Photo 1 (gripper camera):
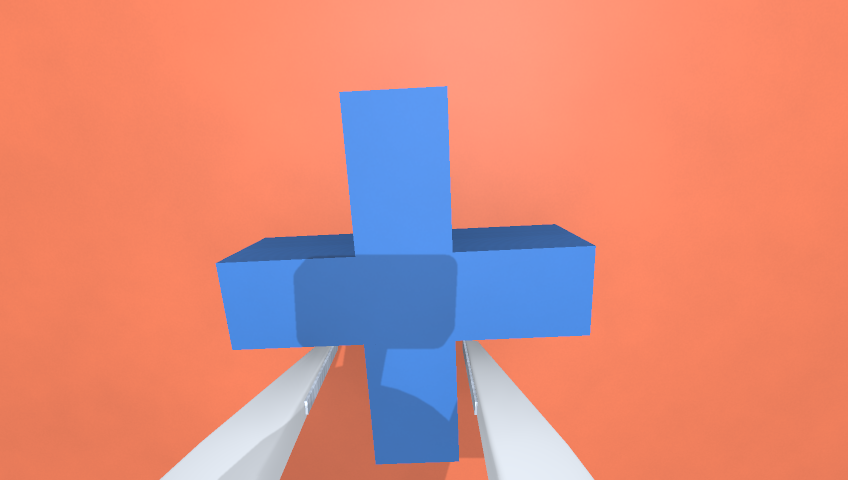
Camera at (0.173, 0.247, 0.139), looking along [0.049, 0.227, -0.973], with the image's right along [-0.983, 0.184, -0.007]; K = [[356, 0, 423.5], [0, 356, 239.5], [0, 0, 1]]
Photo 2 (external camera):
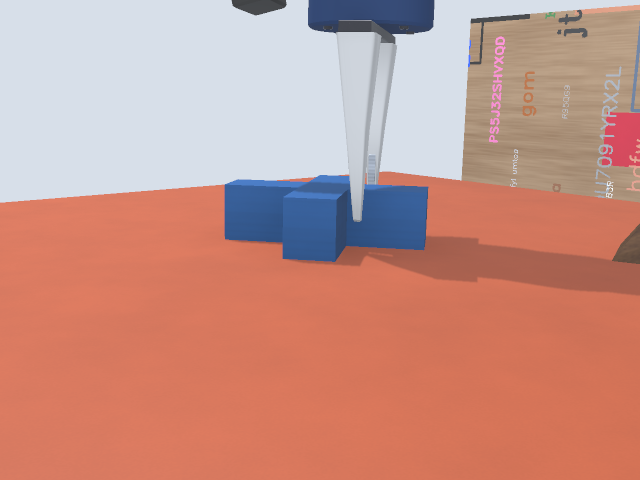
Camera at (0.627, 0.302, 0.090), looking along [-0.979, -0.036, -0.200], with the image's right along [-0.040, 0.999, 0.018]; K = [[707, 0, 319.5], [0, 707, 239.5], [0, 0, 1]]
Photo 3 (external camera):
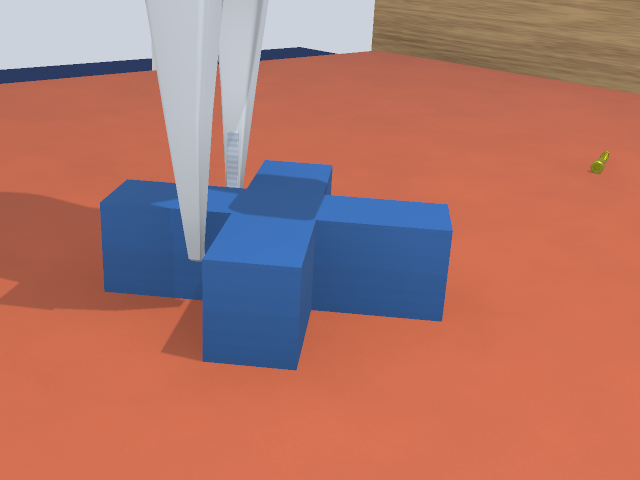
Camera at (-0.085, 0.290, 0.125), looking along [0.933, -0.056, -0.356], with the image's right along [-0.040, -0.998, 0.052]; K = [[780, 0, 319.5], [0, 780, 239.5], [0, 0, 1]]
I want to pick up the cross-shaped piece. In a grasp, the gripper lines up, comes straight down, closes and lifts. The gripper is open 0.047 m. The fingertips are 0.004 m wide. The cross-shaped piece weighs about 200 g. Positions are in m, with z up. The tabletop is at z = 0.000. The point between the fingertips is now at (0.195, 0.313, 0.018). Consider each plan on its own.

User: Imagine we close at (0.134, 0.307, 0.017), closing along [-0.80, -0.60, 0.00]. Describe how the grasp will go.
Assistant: A finger catches its edge, and pushes it aside.

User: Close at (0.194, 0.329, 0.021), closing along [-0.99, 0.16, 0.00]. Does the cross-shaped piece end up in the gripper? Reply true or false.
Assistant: true

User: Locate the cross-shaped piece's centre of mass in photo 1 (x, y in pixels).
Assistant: (409, 281)

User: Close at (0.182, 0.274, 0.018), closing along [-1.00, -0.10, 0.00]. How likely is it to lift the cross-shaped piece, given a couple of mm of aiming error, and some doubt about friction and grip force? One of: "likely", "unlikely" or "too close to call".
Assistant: unlikely

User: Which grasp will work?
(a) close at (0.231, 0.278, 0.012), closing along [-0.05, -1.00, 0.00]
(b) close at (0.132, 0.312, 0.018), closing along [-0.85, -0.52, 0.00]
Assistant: (a)

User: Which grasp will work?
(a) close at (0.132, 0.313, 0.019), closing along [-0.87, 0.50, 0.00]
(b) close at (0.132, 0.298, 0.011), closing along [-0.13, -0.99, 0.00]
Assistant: (b)

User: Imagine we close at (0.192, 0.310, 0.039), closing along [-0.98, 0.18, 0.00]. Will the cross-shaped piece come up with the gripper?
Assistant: No.
